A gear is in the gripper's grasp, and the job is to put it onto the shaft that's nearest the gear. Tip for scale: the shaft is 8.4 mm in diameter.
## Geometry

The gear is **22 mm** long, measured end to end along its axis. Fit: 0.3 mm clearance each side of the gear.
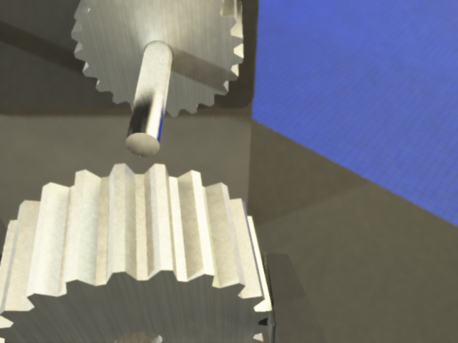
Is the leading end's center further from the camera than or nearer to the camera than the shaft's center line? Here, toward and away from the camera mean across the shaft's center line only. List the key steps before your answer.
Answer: Leading end at (136, 244), shaft at (142, 145)
Gap along the axis ≈ 25.8 mm
Pushed straight on, it lands at (149, 158)
Its miss has a component of 12.4 px further from the camera
Scale that way ≈ 2.73 px/mm
Offset = 12.4 / 2.73 = 4.5 mm
Answer: further
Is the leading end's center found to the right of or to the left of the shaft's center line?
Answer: right
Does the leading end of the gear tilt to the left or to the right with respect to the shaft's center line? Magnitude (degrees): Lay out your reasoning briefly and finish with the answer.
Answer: Leading end at (136, 244)
20 mm back along its center line: (138, 333)
If it were straight, that would be at (122, 334)
The difference has a component of 15.3 px to the right
At about 5.34 px/mm, that's 15.3 / 5.34 = 2.9 mm
Its rear end leans asin(2.9 / 20) = 8° that way, so its leading end points to the left
Answer: 8° left
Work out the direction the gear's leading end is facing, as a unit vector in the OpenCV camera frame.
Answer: [-0.15, -0.74, 0.66]
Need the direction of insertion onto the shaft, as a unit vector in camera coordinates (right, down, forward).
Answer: [0.00, -0.74, 0.67]
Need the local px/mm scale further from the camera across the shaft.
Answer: 2.8
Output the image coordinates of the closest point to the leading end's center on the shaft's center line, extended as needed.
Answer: (127, 231)
